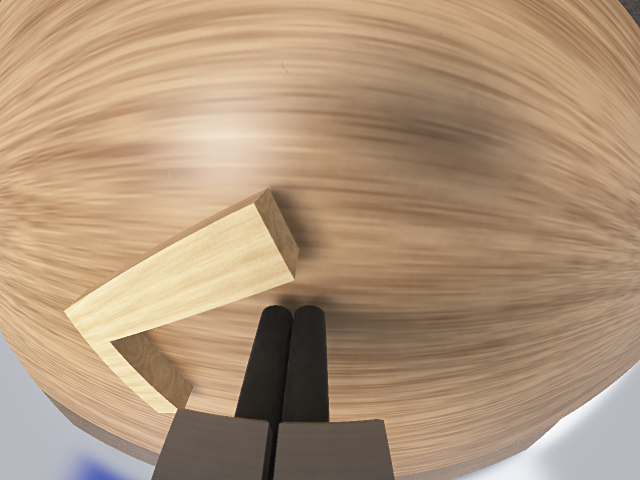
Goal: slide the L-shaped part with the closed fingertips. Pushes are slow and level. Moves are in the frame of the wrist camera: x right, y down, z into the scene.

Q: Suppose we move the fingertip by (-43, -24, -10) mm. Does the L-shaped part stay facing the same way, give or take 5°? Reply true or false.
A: false

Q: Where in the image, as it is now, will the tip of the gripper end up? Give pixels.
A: (173, 263)

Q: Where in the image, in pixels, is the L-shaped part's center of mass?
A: (144, 321)

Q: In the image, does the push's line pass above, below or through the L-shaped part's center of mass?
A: Above it

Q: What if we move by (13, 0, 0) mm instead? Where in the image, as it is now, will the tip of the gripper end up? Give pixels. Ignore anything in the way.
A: (328, 326)

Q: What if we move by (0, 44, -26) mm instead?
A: (292, 457)

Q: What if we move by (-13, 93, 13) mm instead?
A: (280, 461)
